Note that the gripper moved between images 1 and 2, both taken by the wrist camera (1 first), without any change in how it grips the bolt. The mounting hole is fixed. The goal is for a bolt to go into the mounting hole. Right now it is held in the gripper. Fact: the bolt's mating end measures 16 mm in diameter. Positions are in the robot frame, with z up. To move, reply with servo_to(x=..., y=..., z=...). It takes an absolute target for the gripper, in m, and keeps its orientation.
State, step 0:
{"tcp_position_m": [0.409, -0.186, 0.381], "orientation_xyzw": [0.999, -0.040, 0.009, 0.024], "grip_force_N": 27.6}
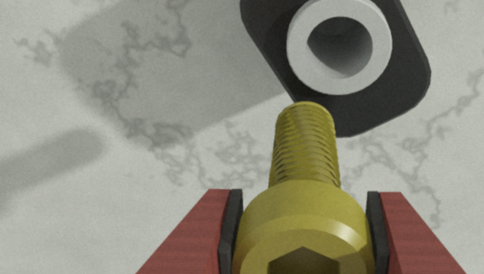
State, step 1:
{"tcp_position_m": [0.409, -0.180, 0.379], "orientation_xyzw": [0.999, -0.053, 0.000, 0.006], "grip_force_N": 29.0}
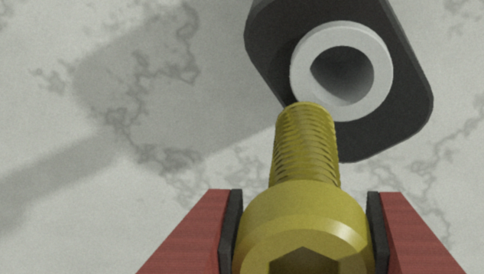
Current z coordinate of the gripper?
0.379

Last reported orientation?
[0.999, -0.053, 0.000, 0.006]

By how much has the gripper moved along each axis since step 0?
[0.000, 0.006, -0.002]

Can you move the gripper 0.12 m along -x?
servo_to(x=0.289, y=-0.180, z=0.379)
